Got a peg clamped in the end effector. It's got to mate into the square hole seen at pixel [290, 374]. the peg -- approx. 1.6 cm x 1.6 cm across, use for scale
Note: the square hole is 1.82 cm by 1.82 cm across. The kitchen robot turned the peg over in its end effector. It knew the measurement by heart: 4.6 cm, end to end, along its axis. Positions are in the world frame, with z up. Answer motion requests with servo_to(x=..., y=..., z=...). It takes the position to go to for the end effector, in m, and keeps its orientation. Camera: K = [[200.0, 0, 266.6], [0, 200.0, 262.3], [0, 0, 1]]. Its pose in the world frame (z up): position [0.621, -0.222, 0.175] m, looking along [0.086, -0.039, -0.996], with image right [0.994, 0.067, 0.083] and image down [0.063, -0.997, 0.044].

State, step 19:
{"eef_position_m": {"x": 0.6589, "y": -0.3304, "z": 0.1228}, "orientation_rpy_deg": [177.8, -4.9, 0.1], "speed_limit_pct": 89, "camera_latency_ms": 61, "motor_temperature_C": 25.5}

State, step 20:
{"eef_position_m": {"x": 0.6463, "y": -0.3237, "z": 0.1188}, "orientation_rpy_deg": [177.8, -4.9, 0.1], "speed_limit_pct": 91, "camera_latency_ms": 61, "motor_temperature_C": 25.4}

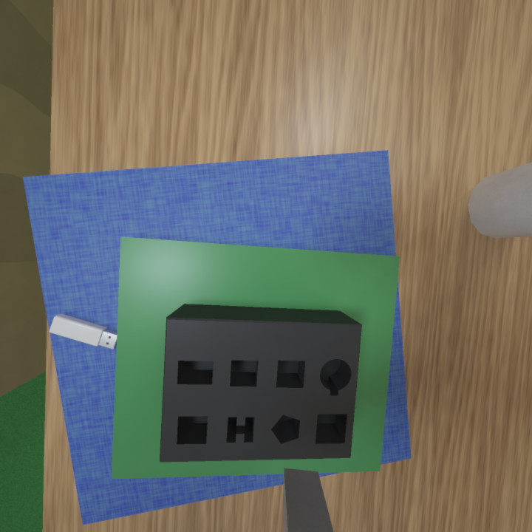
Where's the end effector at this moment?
{"x": 0.6463, "y": -0.3237, "z": 0.1188}
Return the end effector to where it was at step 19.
servo_to(x=0.6589, y=-0.3304, z=0.1228)
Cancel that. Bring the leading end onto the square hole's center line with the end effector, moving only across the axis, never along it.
servo_to(x=0.6472, y=-0.2919, z=0.1188)
